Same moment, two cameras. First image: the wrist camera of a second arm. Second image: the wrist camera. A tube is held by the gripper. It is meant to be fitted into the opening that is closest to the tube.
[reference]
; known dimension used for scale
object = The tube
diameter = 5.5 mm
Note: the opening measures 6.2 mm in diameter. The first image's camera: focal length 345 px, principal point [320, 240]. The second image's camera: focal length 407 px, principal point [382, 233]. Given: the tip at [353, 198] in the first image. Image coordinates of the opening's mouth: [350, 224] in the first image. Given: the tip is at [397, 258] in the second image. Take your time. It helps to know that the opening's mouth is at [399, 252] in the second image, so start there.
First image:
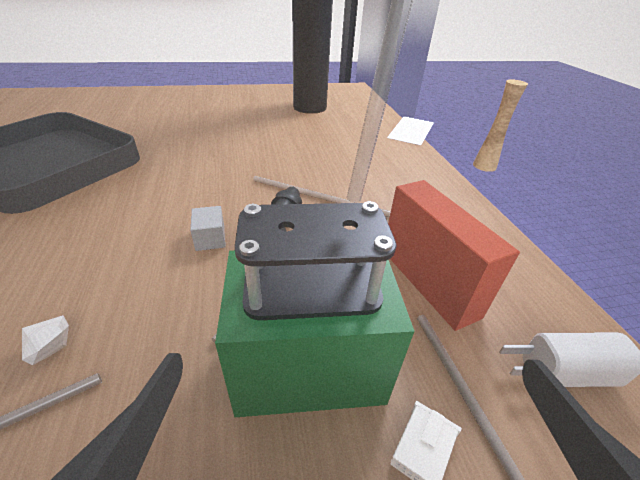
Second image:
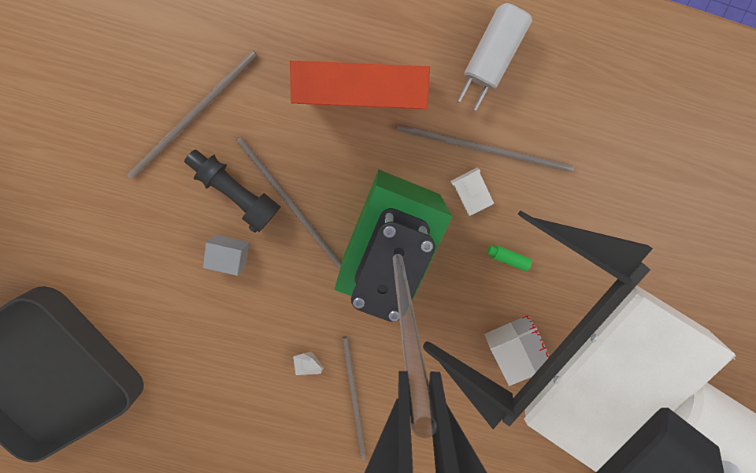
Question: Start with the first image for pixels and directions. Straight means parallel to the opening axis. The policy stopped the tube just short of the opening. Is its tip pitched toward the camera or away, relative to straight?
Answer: Its tip is pitched toward the camera.
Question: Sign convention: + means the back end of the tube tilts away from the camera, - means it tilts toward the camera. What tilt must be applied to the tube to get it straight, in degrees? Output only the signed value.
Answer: -3
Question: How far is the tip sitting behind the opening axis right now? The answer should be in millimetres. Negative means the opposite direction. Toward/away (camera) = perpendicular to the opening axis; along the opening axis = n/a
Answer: 1.3
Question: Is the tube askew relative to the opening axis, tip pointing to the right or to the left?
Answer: Left
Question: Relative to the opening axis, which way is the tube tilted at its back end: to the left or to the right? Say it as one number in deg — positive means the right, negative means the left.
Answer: 6
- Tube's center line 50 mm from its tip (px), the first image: [390, 48]
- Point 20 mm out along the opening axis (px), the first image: [356, 179]
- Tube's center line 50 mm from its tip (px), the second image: [402, 289]
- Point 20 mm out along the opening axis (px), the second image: [400, 266]
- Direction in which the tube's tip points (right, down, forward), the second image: [0.00, -0.20, 0.98]
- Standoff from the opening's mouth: 11.1 mm
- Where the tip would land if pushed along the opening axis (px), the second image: [397, 251]
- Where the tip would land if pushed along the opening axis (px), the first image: [350, 222]
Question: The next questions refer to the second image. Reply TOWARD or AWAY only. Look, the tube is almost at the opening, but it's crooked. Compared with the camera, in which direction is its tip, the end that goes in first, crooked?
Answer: AWAY
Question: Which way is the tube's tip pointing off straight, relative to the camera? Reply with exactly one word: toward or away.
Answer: away
